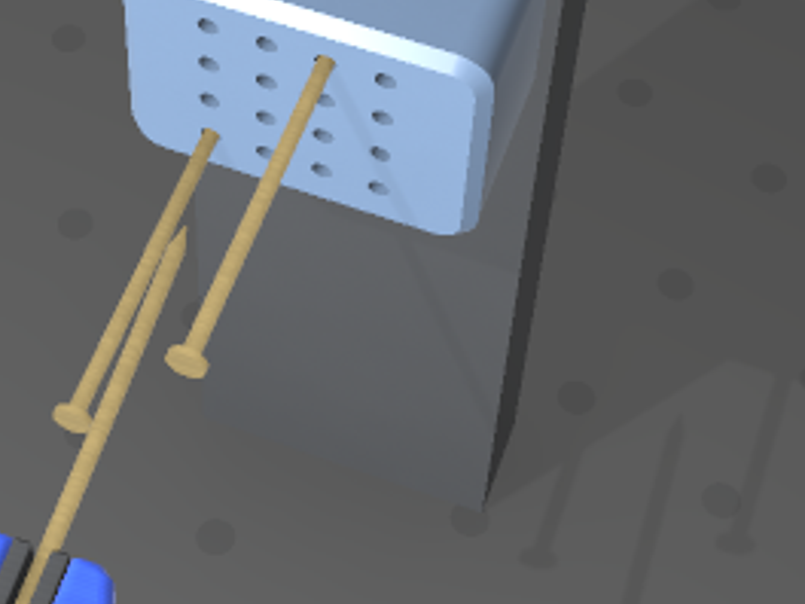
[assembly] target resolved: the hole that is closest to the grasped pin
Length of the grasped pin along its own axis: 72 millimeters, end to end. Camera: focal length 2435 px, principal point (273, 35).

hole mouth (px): (266, 82)
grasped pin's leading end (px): (185, 227)
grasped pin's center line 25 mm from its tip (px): (115, 393)
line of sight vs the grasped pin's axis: 60°
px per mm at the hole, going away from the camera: 4.2
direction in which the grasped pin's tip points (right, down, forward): [0.32, -0.75, 0.57]
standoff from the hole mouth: 24.8 mm
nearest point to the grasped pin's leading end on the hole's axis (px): (195, 230)
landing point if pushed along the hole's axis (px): (256, 79)

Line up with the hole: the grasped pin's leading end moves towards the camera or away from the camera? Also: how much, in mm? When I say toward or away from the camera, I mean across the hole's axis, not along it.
0.4 mm towards

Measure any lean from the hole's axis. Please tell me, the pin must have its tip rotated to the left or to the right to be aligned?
To the right.

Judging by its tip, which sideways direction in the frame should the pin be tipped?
Right
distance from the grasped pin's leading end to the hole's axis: 1.3 mm
